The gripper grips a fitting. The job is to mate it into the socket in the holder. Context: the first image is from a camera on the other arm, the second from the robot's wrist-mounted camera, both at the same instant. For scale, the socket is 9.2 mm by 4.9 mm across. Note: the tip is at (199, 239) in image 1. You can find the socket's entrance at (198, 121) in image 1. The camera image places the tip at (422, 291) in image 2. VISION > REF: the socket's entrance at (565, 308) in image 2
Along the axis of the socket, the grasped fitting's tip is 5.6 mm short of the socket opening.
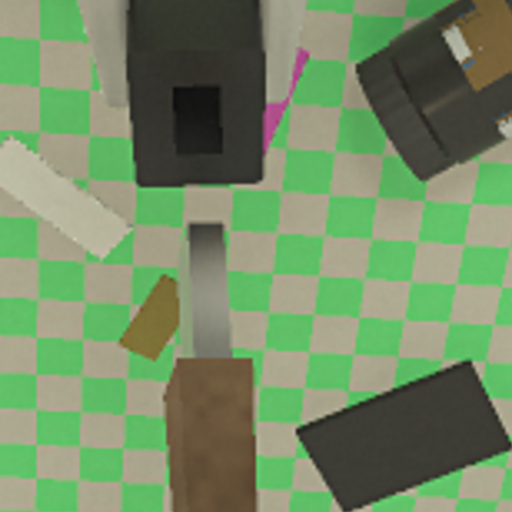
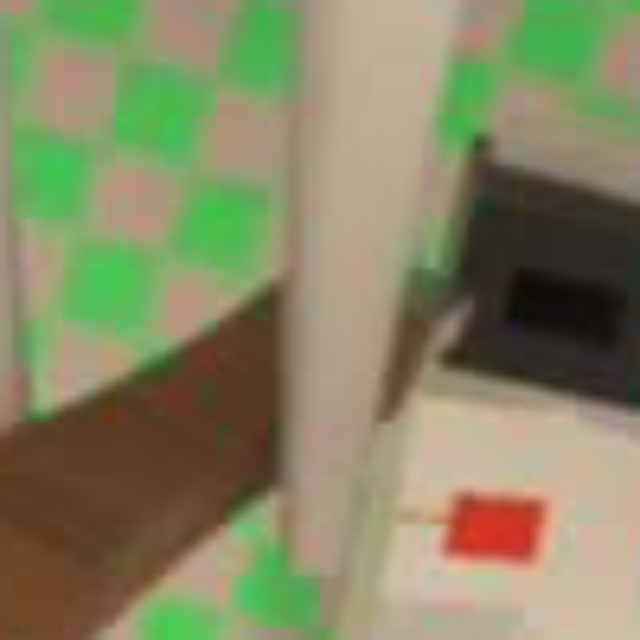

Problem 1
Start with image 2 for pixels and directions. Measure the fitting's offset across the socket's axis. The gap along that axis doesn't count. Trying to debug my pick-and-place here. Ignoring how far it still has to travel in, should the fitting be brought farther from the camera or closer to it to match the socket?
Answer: Farther
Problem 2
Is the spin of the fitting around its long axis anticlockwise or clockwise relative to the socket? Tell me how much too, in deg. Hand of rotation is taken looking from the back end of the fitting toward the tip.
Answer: clockwise, 10°
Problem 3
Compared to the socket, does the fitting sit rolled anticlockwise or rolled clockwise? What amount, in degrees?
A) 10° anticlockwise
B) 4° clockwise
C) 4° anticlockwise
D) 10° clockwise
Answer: D
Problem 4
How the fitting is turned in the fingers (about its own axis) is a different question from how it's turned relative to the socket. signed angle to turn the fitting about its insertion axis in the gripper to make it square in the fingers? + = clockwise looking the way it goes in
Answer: -23°
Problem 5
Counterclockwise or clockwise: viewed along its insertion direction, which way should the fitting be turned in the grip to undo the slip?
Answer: It should be turned counterclockwise in the grip.
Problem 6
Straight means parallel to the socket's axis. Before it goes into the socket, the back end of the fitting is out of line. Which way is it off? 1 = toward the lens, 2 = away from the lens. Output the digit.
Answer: 1
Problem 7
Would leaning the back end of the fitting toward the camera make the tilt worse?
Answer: Yes
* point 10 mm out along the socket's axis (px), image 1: (200, 188)
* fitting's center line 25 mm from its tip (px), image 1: (211, 475)
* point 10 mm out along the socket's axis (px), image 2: (571, 346)
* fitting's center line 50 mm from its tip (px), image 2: (144, 471)
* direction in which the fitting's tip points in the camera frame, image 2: [0.36, -0.36, 0.86]
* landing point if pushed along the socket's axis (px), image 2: (423, 271)
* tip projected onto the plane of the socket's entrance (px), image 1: (198, 202)
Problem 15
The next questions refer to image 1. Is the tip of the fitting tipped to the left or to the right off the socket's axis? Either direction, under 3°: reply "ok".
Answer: ok
